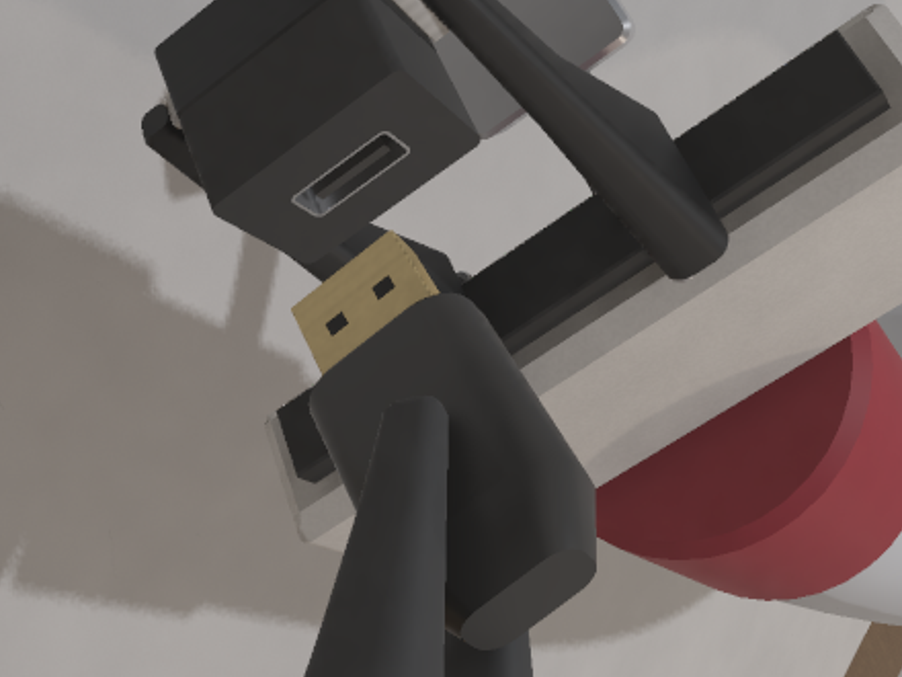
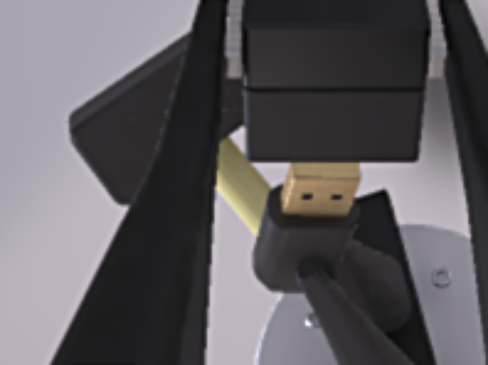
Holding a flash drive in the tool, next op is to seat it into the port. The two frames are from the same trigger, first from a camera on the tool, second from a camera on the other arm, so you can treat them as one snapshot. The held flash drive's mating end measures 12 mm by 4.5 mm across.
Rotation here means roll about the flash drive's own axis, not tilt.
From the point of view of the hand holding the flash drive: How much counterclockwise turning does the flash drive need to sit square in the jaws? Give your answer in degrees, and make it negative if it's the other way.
-5
